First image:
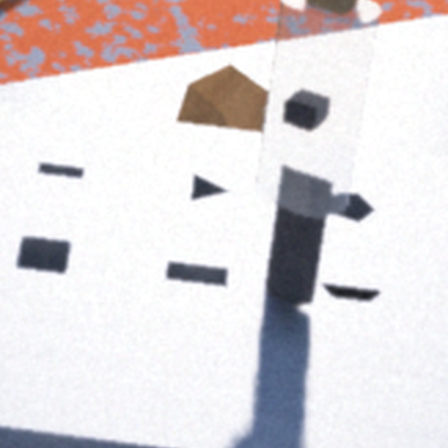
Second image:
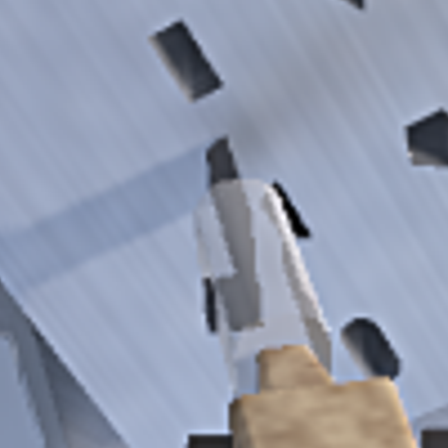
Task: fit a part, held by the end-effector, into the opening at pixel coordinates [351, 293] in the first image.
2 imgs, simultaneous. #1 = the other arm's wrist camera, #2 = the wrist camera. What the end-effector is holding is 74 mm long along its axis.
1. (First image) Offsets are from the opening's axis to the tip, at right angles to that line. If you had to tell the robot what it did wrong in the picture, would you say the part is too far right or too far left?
I'd say it's too far left.
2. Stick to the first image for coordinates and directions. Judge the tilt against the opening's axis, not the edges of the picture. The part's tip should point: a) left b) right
a
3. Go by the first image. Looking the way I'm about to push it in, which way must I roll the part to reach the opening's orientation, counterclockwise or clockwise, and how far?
Counterclockwise, 27°.
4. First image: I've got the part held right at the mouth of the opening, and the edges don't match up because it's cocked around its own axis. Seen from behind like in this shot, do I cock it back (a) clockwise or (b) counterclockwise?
b
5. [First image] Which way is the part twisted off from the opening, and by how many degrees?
Clockwise, 27°
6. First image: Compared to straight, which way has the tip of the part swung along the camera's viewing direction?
Toward the camera
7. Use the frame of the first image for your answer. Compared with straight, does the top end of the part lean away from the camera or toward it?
away
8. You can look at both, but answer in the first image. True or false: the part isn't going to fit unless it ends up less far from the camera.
False
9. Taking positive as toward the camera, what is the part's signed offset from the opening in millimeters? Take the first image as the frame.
+4 mm
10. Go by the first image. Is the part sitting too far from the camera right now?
No
